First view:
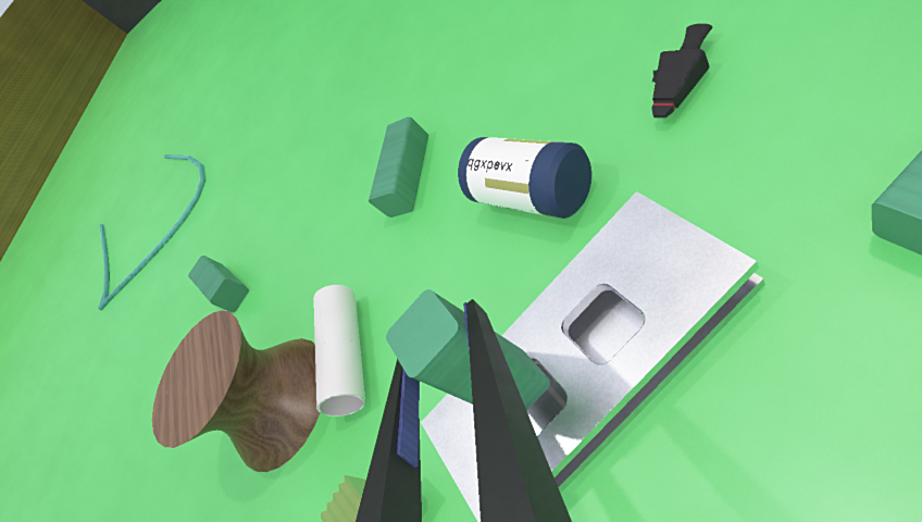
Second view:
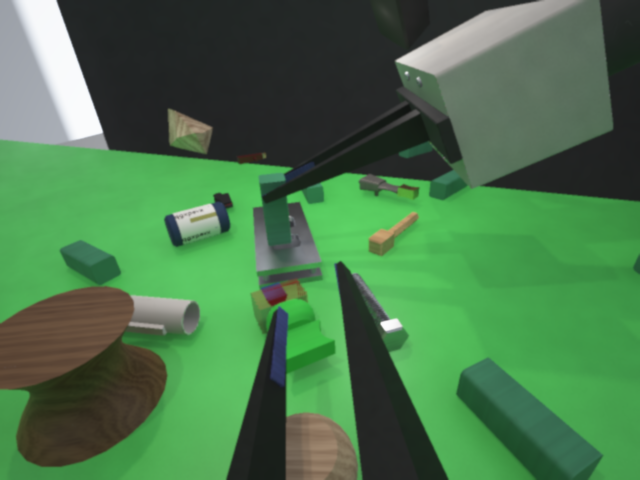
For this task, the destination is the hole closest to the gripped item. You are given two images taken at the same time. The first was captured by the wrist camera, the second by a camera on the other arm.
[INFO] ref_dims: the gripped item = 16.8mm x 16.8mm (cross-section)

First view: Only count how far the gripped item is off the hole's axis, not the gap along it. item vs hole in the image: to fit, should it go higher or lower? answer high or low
low

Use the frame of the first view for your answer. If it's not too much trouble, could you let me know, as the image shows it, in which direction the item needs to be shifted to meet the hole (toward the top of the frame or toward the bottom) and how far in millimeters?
Toward the bottom of the frame, 2.3 mm

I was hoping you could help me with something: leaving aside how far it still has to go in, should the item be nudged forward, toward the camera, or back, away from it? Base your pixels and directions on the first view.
forward

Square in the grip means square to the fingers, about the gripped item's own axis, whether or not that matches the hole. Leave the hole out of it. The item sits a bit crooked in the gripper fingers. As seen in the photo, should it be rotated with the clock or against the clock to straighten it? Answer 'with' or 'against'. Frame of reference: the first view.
with

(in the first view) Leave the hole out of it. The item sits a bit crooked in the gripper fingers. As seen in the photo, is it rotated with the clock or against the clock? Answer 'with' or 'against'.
against
